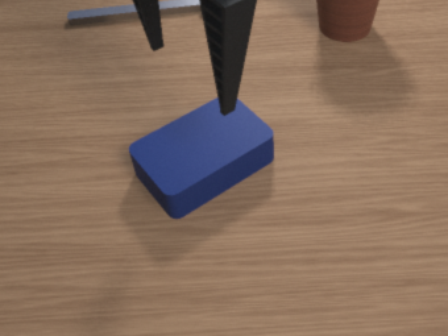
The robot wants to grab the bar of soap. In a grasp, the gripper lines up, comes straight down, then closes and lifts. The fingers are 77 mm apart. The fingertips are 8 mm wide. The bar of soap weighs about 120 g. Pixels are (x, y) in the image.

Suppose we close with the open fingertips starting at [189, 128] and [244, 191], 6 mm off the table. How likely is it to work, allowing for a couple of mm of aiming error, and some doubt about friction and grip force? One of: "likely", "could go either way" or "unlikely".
likely
